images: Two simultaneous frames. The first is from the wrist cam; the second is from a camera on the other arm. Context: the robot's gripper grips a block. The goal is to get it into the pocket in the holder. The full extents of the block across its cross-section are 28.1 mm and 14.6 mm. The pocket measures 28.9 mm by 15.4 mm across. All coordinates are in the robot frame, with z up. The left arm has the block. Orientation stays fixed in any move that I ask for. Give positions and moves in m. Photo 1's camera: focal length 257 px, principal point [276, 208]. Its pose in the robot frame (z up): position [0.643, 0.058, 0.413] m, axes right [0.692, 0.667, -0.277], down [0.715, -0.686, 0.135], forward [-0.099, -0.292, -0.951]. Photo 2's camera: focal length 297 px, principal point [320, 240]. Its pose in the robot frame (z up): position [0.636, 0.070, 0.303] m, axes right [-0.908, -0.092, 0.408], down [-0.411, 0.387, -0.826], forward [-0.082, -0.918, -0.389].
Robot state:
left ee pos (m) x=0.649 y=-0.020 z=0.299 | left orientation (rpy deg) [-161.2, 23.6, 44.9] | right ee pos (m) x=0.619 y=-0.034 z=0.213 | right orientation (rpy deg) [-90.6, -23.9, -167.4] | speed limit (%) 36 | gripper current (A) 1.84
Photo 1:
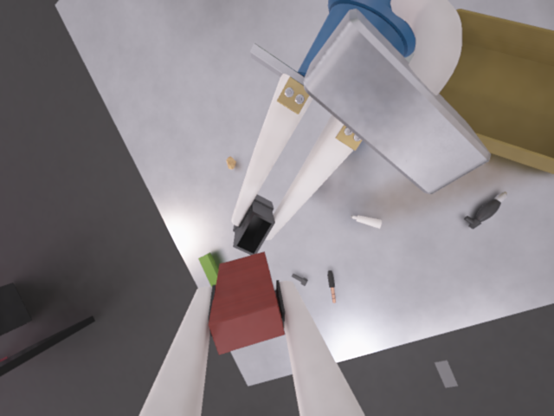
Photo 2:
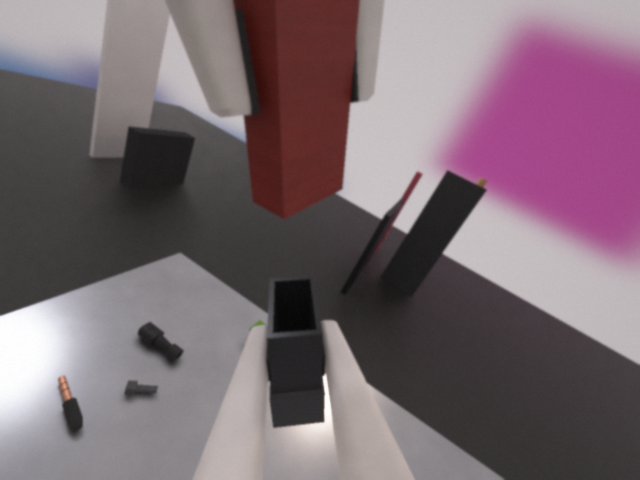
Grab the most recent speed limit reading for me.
36%
